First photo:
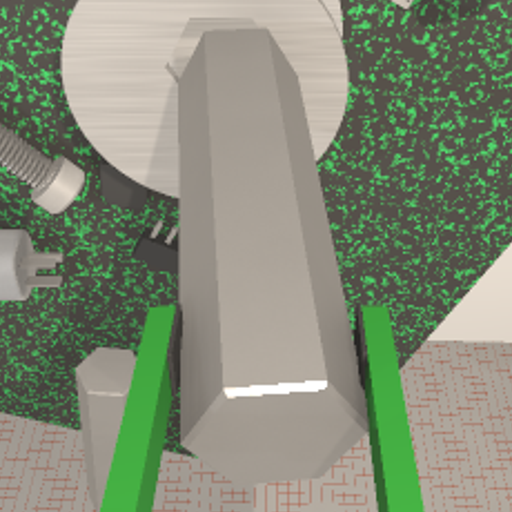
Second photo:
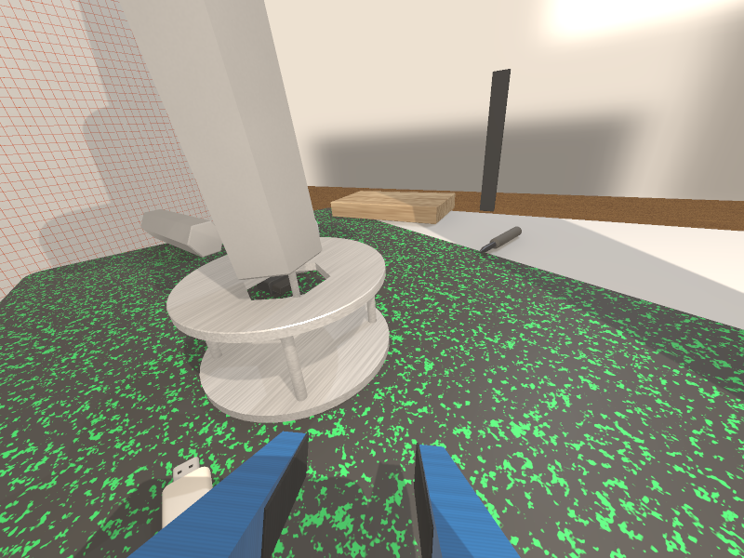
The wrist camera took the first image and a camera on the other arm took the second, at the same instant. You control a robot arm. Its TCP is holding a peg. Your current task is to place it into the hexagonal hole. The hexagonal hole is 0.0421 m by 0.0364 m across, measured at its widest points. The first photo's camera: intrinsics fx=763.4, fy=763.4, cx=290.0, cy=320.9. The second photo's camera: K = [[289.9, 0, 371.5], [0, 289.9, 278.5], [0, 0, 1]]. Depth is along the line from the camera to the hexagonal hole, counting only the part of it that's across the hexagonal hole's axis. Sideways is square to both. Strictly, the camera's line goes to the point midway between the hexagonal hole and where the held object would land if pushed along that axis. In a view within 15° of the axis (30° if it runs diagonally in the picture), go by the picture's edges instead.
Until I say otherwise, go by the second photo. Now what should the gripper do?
Tilt the peg's back end 4° right and 4° away from the camera, pivoting on its tip. Shift the peg 2.0 mm right and 6.7 mm away from the camera. Then push it straight in.
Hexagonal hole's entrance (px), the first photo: (224, 67)
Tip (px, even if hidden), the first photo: (238, 77)
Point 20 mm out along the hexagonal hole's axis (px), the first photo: (221, 97)
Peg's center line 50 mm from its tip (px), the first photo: (247, 164)
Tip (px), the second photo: (277, 257)
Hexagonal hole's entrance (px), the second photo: (286, 279)
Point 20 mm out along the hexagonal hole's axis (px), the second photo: (277, 239)
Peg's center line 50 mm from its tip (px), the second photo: (235, 129)
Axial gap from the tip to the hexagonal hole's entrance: 13.9 mm
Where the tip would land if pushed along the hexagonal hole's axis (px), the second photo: (283, 286)
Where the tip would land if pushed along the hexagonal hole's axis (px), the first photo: (239, 56)
